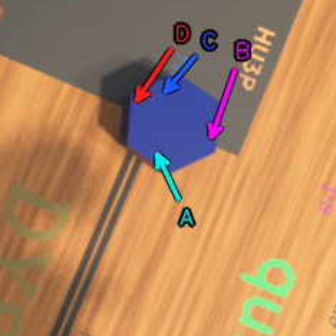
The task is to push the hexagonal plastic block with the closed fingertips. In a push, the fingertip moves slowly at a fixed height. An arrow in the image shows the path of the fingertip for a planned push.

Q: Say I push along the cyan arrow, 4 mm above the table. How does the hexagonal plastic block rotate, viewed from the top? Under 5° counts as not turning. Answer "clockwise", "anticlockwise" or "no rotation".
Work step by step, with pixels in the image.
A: The push goes from (178, 198) to (157, 154).
In the image, it goes mostly up.
The center of mass is at (168, 123).
The push's line passes left of the center of mass.
Pushing up, left of the center of mass, turns it clockwise.
Answer: clockwise
